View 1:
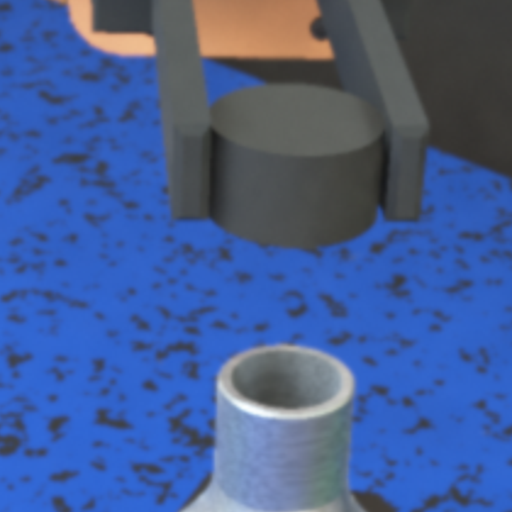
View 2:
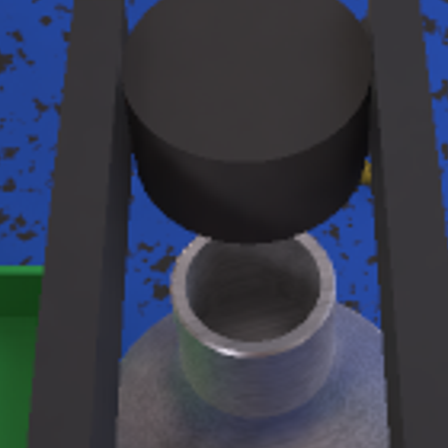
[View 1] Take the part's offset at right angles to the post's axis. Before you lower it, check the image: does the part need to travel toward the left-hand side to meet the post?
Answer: No
